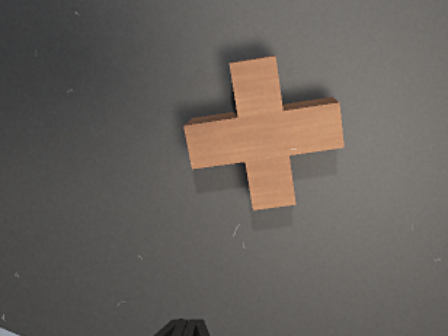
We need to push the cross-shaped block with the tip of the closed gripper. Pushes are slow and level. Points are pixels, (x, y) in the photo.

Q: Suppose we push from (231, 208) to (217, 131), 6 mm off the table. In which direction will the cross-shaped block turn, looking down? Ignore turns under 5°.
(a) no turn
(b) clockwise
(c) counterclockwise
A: b
